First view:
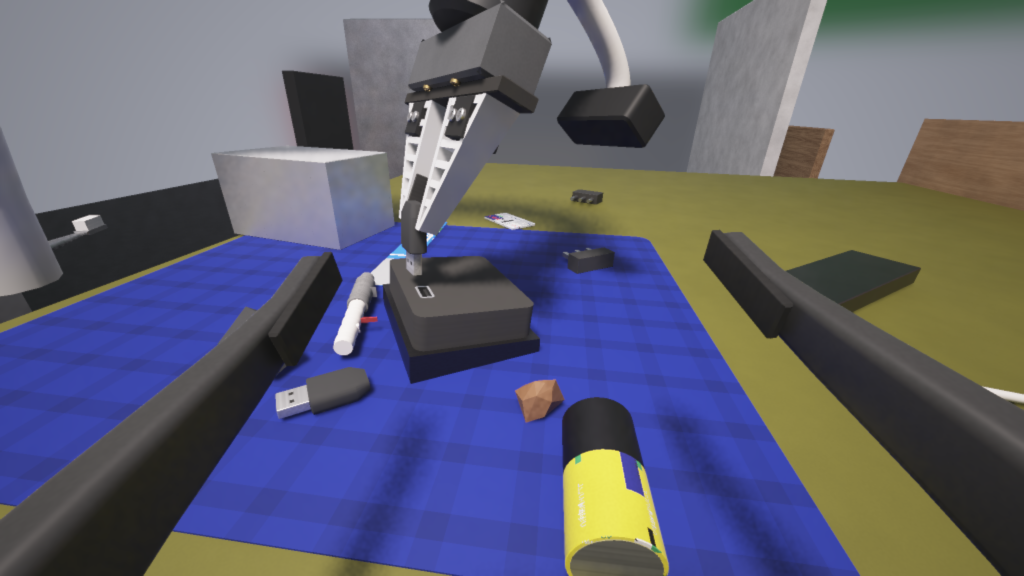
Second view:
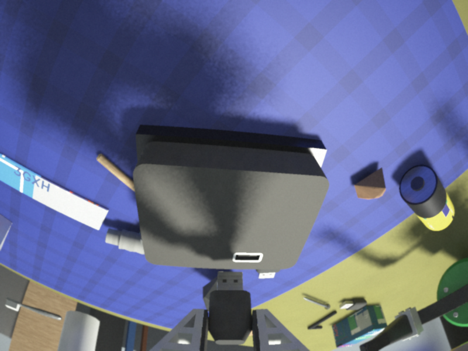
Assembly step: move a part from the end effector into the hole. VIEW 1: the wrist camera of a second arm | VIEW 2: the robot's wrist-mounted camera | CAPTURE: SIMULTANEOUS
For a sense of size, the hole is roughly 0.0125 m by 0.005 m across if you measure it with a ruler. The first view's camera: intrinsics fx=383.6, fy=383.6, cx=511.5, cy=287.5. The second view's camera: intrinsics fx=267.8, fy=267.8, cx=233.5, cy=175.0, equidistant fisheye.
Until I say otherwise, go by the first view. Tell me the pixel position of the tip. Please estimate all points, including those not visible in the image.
(413,272)

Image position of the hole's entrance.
(424,291)

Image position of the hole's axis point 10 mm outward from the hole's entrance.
(425,273)

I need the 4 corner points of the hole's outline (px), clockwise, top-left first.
(417,287), (426,286), (432,296), (422,297)

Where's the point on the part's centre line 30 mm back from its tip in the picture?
(413,214)

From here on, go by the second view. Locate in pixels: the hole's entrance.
(247,257)

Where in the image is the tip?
(230,273)

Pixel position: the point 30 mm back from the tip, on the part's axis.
(230,329)

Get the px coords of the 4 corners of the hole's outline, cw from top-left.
(235,254), (260,254), (258,260), (234,260)

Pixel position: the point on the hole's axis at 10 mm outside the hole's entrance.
(249,273)

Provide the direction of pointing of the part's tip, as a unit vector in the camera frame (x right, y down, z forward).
[-0.01, -0.57, 0.82]

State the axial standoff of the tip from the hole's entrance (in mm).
7.7 mm

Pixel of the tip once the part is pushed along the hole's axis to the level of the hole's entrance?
(229,261)

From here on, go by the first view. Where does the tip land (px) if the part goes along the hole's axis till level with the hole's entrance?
(413,285)

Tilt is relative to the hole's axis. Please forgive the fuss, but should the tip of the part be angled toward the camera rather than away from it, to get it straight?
No

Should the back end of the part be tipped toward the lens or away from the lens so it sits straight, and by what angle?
Toward the lens, 3°

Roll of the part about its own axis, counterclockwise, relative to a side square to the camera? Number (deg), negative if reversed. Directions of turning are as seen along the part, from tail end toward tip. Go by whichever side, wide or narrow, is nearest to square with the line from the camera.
+18

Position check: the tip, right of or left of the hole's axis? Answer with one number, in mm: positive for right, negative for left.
-5.7

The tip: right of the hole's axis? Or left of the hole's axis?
left

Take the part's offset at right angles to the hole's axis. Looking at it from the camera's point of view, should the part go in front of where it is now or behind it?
front

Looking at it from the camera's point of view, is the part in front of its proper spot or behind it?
behind

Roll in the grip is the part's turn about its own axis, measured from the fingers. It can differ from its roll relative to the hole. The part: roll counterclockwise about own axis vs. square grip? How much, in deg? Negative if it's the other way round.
0

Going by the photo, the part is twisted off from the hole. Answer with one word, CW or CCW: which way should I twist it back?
CW
